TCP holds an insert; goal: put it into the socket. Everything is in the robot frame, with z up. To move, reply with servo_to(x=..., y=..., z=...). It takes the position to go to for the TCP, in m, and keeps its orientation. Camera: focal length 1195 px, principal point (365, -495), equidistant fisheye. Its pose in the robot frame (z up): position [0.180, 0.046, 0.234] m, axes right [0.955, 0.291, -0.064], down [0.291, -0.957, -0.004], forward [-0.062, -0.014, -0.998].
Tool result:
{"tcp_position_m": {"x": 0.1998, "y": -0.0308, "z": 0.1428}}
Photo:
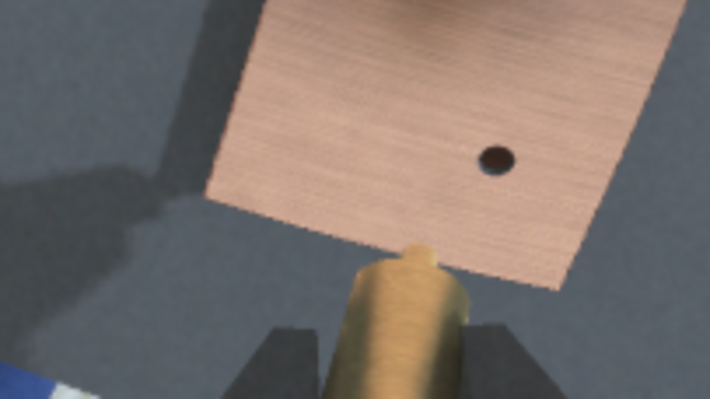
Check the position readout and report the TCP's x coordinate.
0.1998
